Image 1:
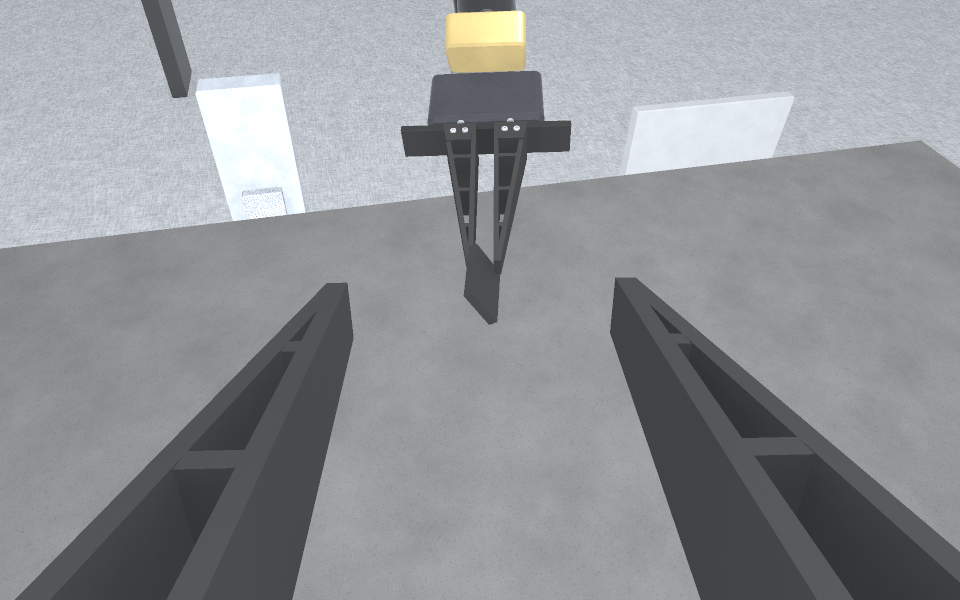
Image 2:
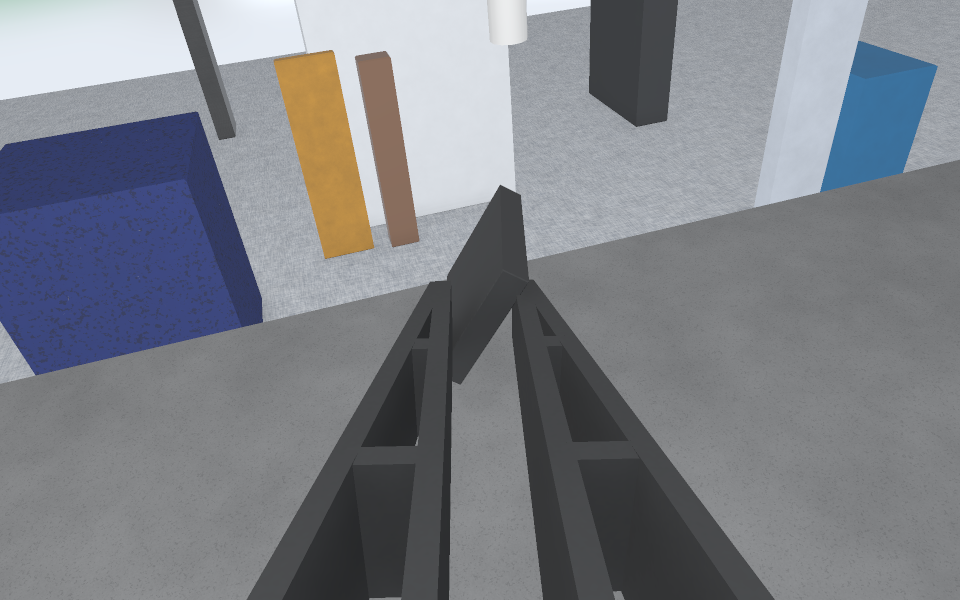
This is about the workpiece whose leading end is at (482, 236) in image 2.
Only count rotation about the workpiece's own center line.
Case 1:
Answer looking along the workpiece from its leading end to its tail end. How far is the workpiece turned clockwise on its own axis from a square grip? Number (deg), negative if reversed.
-28

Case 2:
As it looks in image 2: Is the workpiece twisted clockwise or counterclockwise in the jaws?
clockwise

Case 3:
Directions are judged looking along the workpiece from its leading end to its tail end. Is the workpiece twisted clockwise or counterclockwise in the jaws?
counterclockwise

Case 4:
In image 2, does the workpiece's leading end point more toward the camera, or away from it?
away

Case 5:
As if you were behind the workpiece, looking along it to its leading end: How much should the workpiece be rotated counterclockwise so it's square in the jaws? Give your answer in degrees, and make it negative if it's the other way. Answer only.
28
